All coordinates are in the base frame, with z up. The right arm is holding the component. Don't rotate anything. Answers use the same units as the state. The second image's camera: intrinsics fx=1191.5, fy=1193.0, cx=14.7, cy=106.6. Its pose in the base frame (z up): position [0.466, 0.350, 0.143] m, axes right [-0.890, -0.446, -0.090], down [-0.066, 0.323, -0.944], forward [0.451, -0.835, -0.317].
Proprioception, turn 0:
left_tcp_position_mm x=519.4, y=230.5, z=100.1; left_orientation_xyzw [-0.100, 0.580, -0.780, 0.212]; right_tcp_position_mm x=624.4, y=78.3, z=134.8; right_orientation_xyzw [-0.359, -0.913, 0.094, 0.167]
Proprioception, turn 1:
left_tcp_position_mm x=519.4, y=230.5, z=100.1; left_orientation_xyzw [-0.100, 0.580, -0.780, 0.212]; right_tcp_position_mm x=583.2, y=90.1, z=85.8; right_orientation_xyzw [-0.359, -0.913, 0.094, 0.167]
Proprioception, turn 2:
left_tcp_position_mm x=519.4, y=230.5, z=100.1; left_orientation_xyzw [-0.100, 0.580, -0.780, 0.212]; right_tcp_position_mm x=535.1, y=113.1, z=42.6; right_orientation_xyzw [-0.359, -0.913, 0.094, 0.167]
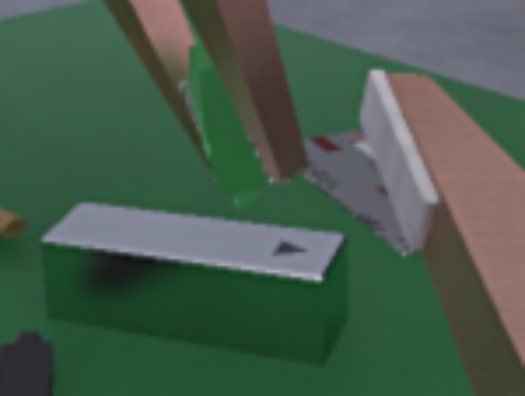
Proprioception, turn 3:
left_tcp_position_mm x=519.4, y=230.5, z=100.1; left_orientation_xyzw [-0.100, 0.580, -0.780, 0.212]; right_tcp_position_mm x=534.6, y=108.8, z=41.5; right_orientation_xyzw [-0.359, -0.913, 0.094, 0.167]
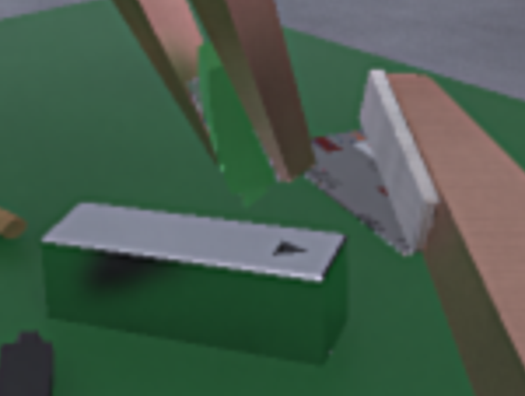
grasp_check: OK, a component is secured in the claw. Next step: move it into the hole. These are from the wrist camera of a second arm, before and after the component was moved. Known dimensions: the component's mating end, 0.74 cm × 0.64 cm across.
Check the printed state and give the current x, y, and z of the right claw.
x=534.6, y=108.8, z=41.5
